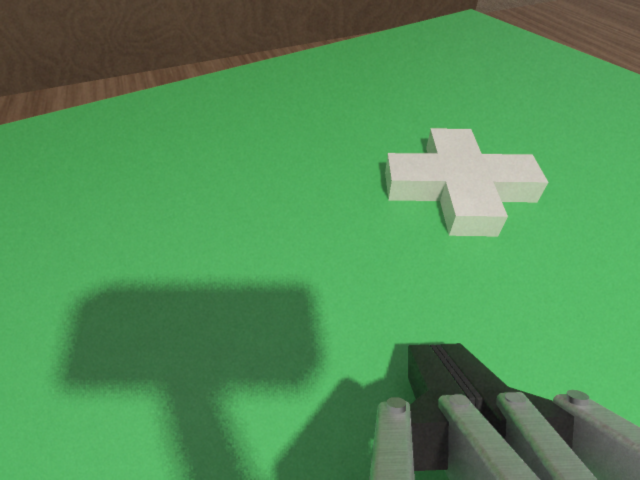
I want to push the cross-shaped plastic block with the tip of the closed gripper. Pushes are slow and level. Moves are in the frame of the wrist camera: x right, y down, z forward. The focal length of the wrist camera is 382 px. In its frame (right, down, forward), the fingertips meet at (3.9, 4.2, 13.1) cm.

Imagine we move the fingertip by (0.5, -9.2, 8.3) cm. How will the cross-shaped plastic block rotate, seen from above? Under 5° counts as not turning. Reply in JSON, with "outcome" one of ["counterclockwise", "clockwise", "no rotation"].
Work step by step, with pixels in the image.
The push goes from (434, 361) to (399, 149).
In the image, it goes mostly up.
The center of mass is at (461, 177).
The push's line passes left of the center of mass.
Pushing up, left of the center of mass, turns it clockwise.
Answer: {"outcome": "clockwise"}
